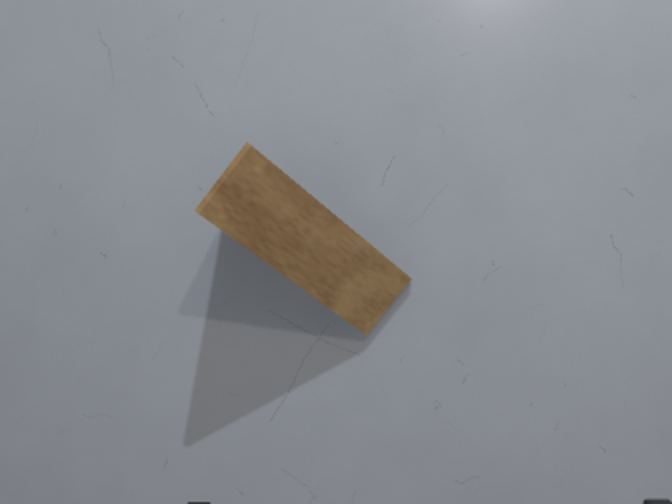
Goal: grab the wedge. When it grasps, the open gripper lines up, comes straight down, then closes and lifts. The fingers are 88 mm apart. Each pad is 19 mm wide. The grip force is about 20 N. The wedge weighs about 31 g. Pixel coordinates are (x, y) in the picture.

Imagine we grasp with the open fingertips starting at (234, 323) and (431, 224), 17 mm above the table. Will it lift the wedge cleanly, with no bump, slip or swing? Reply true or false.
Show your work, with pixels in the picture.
Way in: clear.
The fingers overlap it by 7 mm from their tips.
They meet a corner or a slope.
That's too steep for friction to hold.
Answer: false
